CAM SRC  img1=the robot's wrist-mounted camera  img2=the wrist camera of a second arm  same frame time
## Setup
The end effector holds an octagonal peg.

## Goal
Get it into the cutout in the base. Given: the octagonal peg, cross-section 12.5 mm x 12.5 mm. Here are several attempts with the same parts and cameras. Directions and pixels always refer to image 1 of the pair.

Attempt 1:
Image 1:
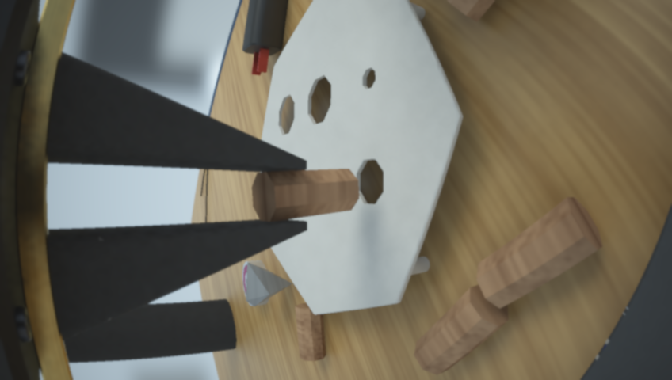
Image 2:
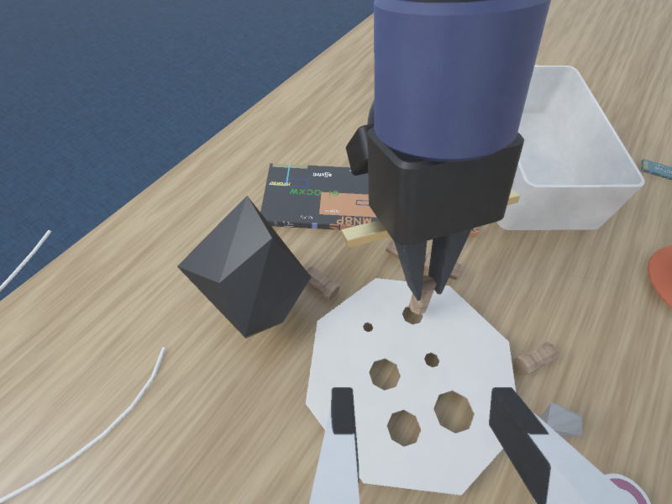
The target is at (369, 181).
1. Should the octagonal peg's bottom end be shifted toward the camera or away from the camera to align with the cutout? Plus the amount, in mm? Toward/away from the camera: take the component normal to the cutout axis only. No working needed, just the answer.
Away, 1 mm
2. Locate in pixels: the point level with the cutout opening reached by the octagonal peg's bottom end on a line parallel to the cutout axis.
(371, 189)

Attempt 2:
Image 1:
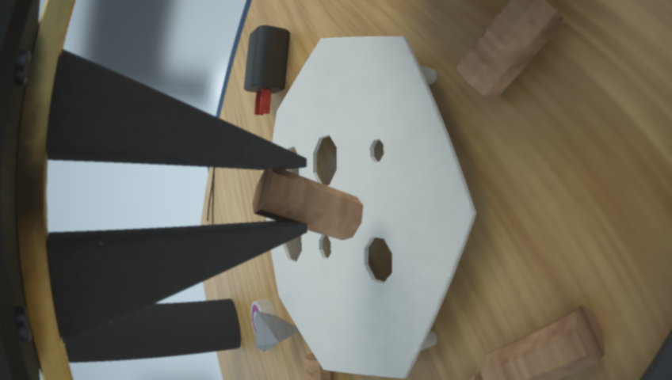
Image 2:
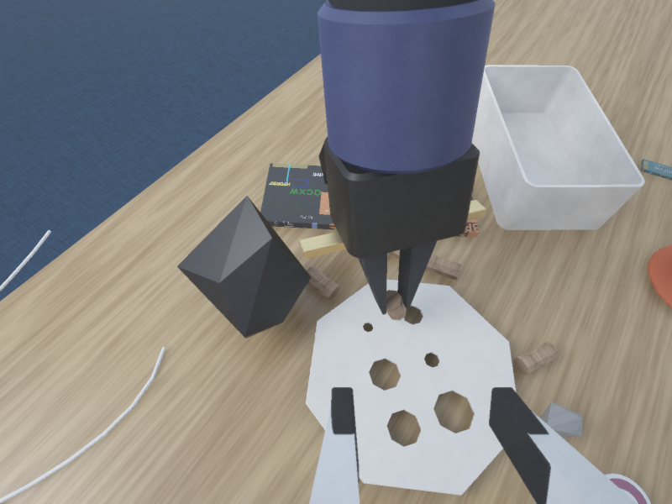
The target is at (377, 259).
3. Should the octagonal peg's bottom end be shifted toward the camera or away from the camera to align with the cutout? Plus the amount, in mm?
Away, 4 mm
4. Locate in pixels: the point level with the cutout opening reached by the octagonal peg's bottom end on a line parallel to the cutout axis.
(380, 217)

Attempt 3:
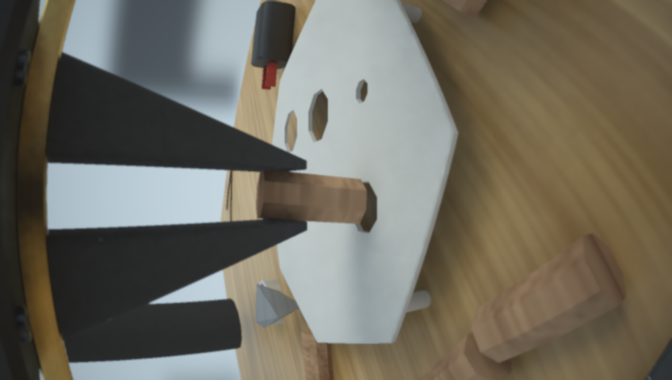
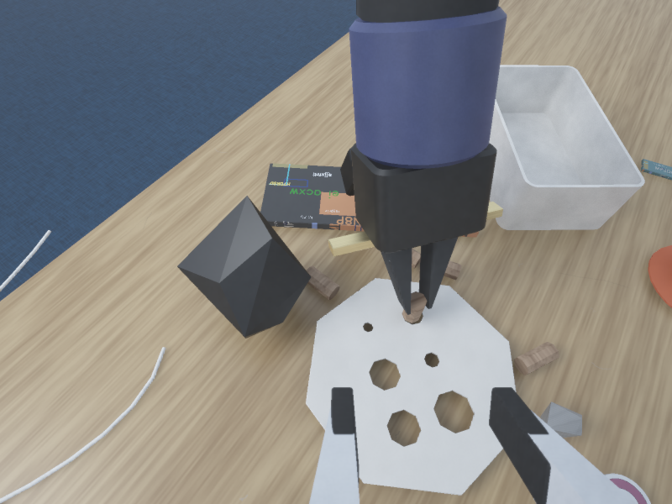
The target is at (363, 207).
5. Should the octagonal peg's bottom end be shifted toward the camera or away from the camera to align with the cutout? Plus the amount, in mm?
0 mm
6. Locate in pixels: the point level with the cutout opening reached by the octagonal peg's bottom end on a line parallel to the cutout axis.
(363, 201)

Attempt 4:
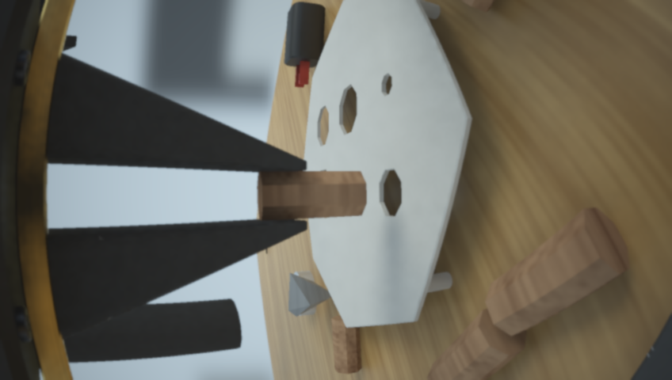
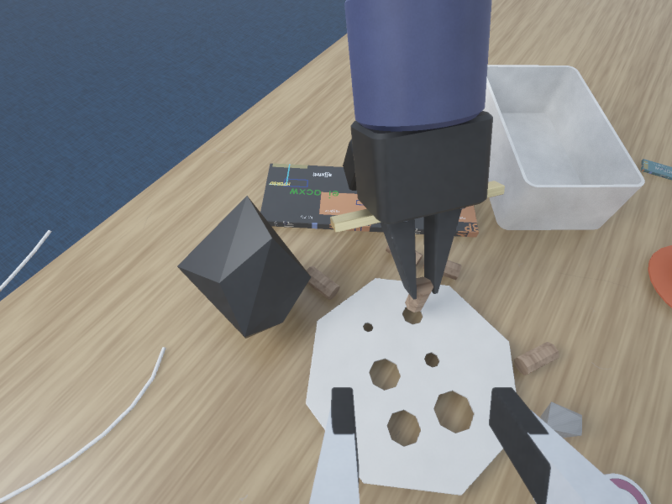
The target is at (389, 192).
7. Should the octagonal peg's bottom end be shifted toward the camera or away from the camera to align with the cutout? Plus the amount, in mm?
Away, 3 mm
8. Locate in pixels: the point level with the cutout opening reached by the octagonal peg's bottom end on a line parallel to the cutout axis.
(394, 193)

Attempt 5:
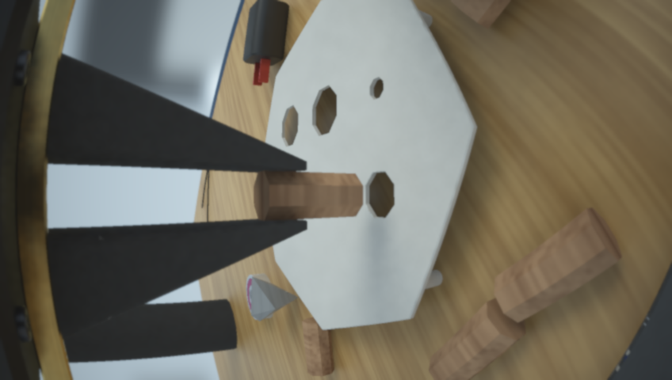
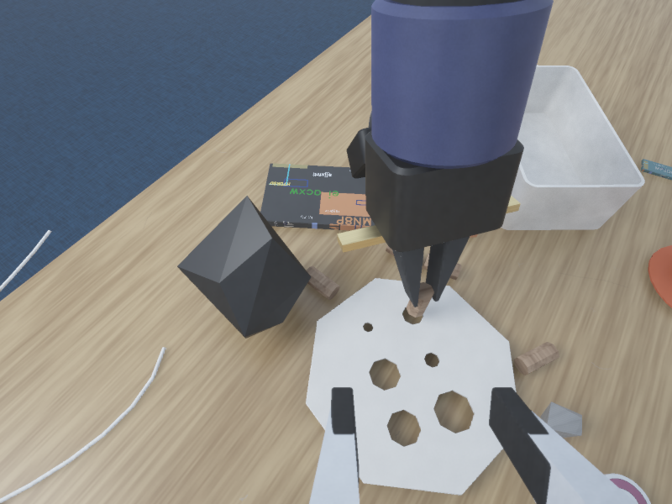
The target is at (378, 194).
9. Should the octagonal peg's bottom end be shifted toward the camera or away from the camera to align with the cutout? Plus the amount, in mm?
0 mm
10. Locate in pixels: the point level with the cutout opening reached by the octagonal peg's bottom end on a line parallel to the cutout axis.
(378, 194)
